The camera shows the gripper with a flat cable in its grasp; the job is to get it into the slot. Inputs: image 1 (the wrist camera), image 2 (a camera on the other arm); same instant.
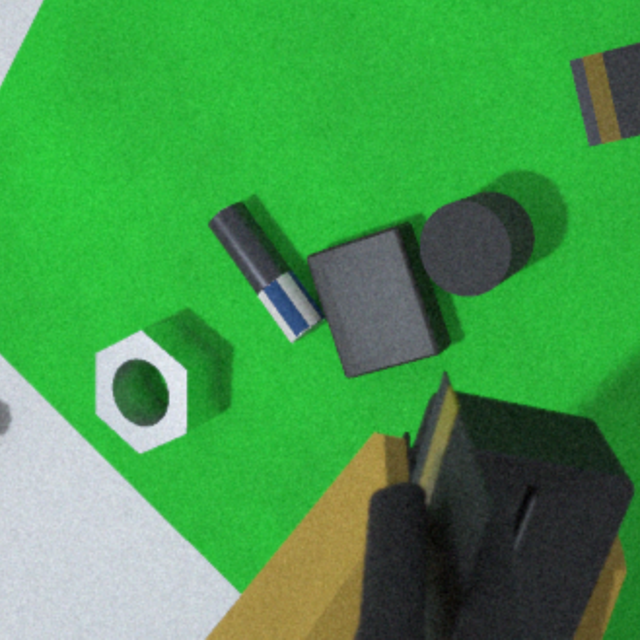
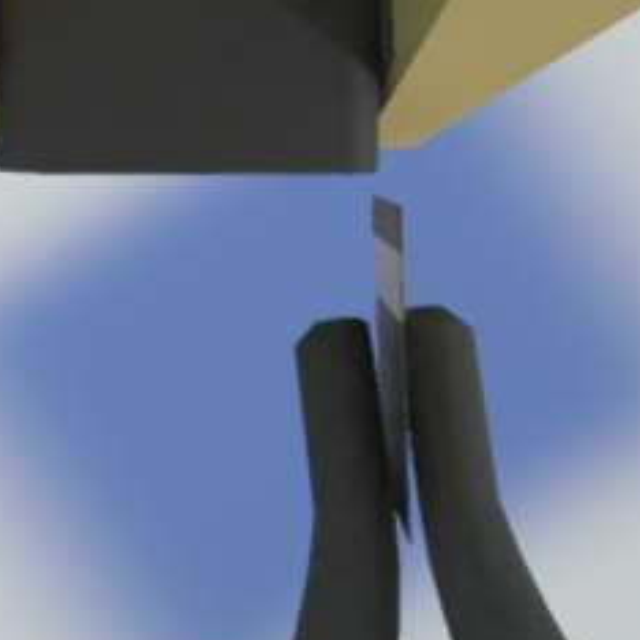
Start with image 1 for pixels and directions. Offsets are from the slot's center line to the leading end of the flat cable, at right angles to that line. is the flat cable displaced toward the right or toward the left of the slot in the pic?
toward the left
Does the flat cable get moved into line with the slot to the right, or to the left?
right
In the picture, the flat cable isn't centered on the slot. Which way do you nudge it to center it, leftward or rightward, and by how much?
Rightward, 6.4 mm
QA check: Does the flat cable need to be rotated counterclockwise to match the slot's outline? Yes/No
No
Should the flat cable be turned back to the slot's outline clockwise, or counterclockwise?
clockwise
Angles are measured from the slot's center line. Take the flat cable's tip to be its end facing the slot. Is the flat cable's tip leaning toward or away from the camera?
It's leaning away from the camera.
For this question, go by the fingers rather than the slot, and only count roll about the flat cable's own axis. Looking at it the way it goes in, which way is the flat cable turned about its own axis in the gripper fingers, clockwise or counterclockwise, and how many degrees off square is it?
15° clockwise
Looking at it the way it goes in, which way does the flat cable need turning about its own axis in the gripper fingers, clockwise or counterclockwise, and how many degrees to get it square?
15° counterclockwise
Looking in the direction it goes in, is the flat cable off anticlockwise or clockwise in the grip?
clockwise
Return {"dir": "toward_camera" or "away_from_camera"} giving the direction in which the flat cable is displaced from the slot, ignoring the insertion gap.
{"dir": "toward_camera"}
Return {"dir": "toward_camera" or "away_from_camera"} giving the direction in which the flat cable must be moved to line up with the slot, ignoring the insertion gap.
{"dir": "away_from_camera"}
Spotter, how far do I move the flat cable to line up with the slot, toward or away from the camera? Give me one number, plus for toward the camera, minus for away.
-23.1 mm
